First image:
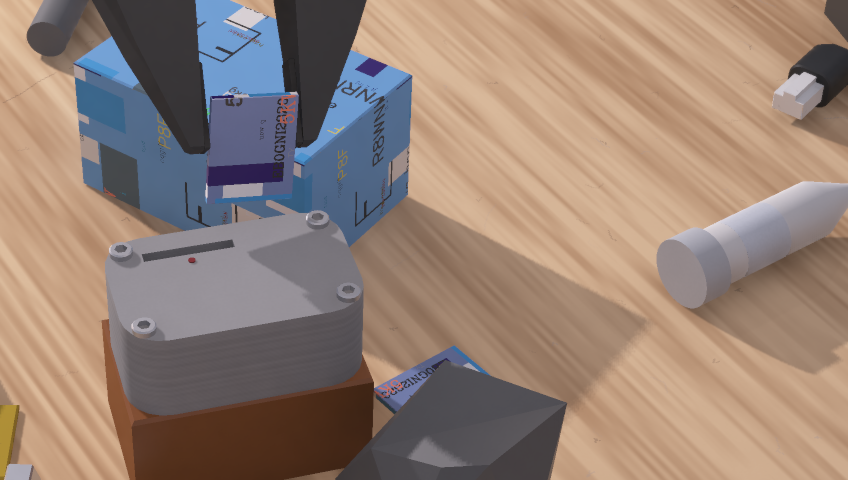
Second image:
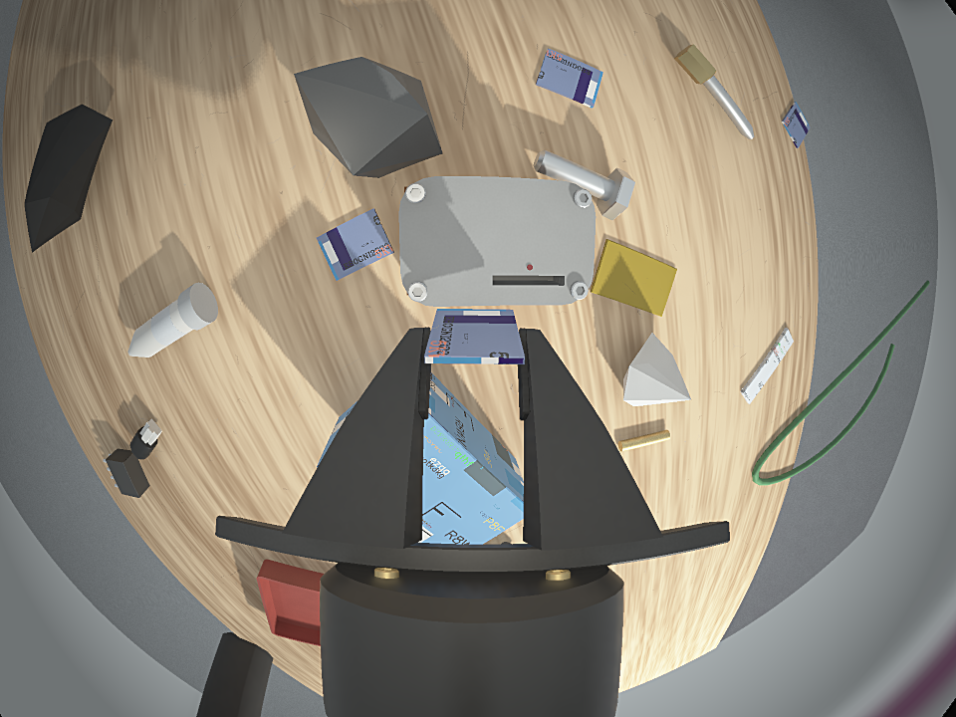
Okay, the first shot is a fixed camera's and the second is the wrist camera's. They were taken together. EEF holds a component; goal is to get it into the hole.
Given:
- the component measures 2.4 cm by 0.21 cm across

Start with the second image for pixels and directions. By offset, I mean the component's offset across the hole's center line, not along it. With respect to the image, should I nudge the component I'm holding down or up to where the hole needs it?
up
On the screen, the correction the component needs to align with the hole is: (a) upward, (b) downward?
(a) upward
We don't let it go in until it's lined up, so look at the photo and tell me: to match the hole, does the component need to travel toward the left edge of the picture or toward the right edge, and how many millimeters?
Toward the right edge, 19.1 mm
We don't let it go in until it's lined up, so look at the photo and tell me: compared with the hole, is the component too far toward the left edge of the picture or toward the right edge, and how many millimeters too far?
Toward the left edge, 19.1 mm
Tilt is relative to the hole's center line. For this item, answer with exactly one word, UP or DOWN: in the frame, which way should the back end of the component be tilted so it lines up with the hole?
UP
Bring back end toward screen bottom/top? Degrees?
Toward screen top, 9°
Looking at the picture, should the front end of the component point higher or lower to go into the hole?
lower
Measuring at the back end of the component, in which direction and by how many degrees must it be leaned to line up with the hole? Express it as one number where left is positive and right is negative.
-6°
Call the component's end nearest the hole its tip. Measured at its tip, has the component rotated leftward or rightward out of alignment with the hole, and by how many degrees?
Rightward, 6°
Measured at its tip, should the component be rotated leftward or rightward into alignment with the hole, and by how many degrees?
Leftward, 6°
